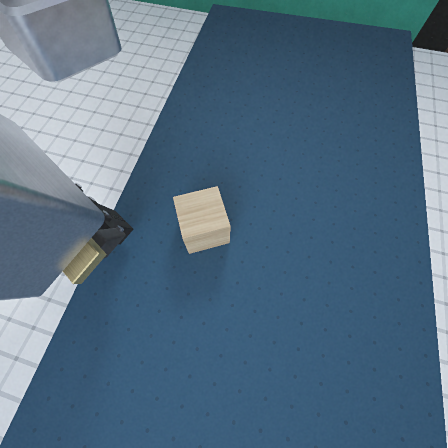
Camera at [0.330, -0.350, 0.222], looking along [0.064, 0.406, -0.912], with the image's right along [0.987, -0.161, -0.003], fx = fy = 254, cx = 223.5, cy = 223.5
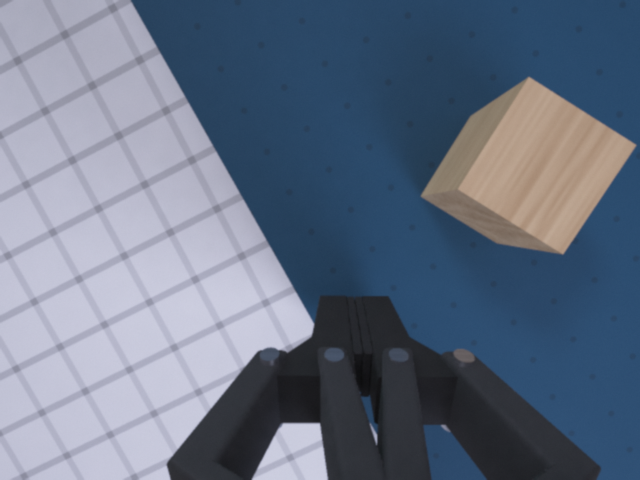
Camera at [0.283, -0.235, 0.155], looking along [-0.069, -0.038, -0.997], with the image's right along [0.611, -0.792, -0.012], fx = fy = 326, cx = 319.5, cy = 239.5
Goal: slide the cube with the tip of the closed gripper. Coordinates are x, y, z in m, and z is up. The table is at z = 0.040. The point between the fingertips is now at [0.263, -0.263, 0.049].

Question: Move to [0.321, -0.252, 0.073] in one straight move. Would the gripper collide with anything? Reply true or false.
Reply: true
